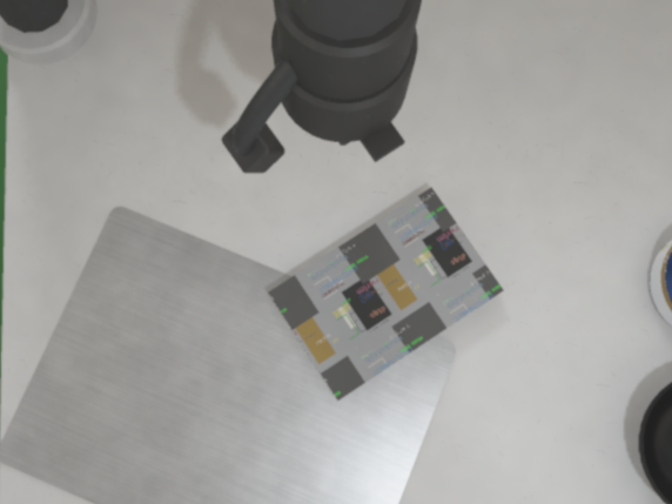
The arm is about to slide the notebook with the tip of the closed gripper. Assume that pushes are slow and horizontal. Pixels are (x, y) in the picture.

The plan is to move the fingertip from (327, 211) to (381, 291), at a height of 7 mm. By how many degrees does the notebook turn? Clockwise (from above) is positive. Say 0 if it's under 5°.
0
